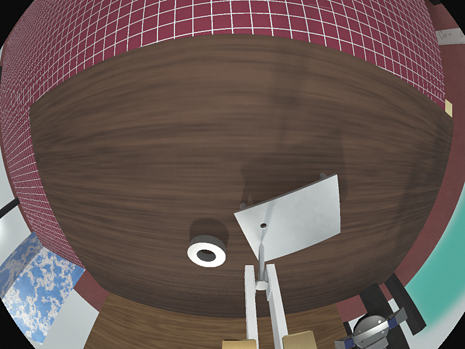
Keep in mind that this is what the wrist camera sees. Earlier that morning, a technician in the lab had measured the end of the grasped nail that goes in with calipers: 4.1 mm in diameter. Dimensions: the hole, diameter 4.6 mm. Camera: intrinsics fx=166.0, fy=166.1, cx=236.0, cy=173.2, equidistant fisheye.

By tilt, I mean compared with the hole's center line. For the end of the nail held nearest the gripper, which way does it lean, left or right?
left

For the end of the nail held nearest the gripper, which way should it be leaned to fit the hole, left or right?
right

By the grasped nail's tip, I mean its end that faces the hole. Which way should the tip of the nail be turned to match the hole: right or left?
Left

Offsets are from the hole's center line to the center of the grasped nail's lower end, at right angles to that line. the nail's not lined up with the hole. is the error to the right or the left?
to the left

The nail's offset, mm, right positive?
-4.0 mm

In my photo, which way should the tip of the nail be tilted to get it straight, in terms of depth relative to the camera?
Toward the camera

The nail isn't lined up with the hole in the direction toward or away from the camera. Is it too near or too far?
Too far
